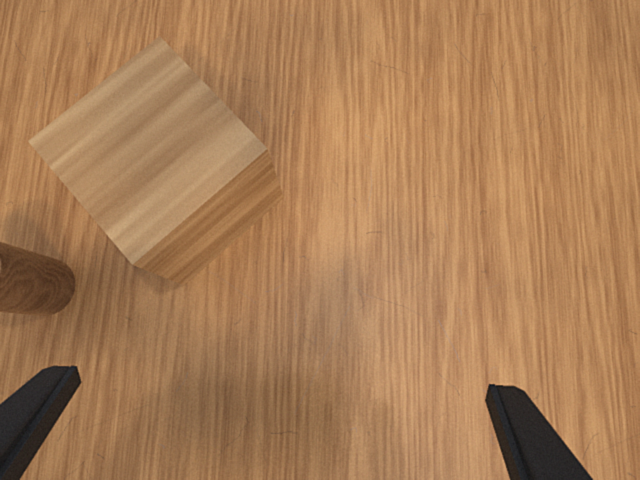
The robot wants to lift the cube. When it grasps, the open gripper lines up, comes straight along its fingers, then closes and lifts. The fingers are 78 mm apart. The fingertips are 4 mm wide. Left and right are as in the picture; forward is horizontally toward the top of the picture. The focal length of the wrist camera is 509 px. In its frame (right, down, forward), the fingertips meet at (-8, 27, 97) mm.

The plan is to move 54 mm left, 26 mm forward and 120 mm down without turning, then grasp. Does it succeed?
No

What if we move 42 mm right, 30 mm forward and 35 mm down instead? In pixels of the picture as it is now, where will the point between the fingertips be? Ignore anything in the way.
(453, 258)

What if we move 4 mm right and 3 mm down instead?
(303, 381)
